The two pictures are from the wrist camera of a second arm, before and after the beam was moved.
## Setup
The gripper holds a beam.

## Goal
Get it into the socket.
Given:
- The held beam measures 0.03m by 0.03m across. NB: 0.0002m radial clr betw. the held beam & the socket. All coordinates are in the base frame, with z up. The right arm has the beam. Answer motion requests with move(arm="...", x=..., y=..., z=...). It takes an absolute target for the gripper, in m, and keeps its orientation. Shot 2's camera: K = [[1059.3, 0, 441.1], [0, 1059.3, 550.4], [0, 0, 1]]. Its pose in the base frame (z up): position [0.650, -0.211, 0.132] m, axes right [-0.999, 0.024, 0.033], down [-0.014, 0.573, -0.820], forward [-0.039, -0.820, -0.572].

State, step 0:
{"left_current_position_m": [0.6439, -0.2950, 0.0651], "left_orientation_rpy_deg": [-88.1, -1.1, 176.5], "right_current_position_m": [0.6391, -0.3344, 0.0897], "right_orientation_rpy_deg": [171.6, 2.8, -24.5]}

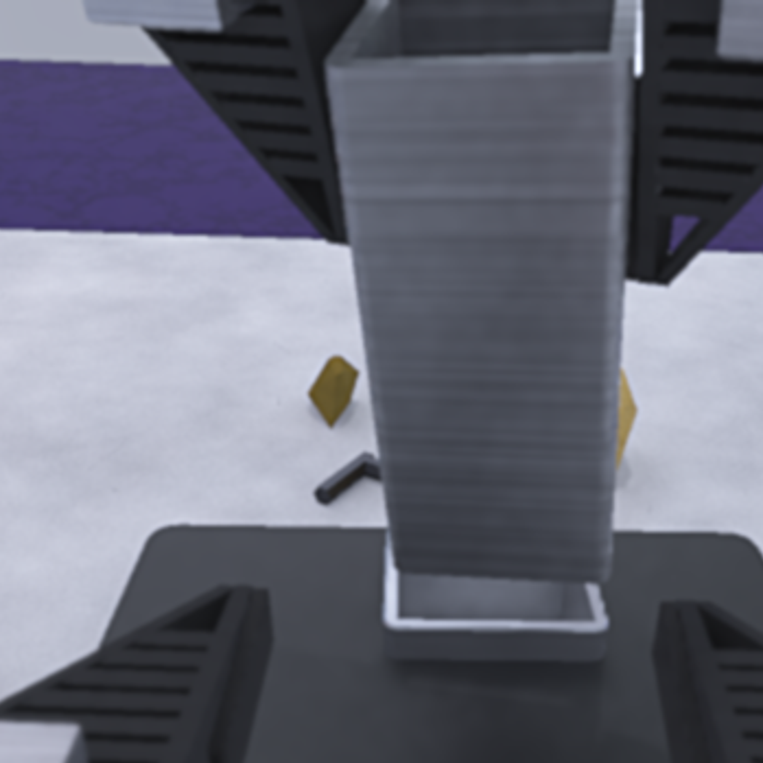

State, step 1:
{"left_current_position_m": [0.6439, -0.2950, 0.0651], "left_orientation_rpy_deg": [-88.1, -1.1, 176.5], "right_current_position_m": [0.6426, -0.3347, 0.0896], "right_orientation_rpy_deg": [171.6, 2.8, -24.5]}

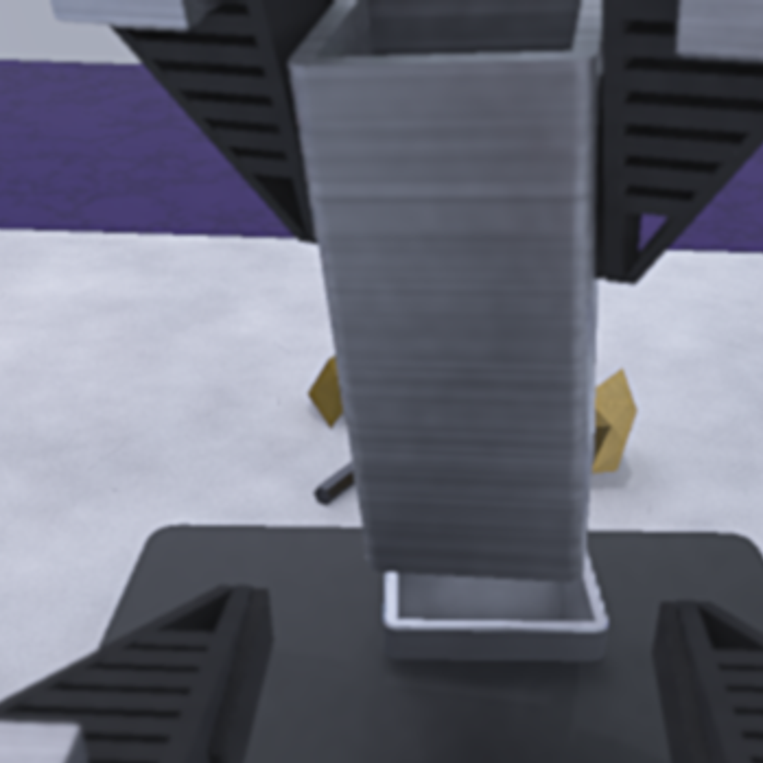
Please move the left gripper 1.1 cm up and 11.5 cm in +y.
move(arm="left", x=0.6439, y=-0.1800, z=0.0761)

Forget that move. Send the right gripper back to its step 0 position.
move(arm="right", x=0.6391, y=-0.3344, z=0.0897)
